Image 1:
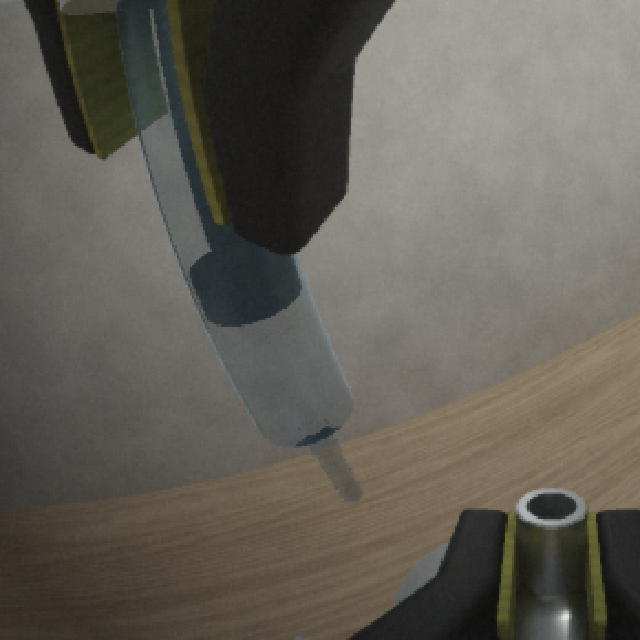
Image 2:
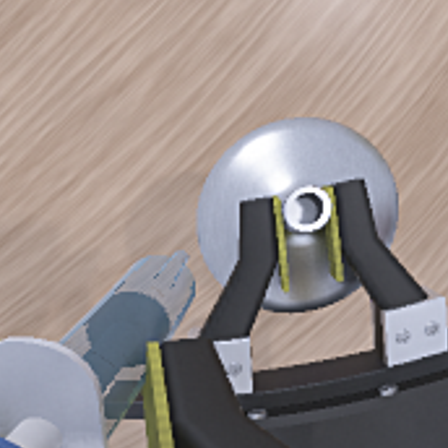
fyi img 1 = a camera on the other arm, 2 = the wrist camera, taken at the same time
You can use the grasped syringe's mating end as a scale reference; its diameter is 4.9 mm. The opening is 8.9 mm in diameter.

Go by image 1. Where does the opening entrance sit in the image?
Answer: [551, 505]

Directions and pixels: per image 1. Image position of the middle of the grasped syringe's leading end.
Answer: [352, 494]

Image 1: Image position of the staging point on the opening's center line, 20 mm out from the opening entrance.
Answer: [551, 413]

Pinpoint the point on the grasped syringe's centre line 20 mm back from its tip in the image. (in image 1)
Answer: [306, 413]

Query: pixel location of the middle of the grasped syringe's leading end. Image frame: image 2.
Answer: [181, 256]

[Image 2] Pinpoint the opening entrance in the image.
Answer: [307, 208]

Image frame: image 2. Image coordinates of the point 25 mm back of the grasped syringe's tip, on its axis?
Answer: [155, 293]

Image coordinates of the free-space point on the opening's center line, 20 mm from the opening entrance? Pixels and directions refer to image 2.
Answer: [315, 203]

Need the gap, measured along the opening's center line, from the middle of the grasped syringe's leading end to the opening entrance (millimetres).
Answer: 4

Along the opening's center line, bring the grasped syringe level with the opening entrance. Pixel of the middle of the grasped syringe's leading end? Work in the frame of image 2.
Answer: [182, 256]

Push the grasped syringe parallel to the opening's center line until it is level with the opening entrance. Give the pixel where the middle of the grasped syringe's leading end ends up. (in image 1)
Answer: [356, 513]

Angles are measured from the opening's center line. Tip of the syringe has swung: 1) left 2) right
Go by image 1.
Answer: 2

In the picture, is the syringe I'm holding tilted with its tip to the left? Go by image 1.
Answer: No

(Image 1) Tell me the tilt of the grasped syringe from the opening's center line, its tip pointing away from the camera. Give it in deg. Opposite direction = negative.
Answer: 17

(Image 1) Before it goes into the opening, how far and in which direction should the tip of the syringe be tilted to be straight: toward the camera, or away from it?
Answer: 17° toward the camera

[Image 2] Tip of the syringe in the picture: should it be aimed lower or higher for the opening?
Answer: lower

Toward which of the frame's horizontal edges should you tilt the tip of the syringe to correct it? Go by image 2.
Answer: Toward the bottom edge

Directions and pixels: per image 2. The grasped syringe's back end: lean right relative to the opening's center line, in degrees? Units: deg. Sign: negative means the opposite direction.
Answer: -8

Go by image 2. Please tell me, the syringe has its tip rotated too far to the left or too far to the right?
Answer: Too far to the right.
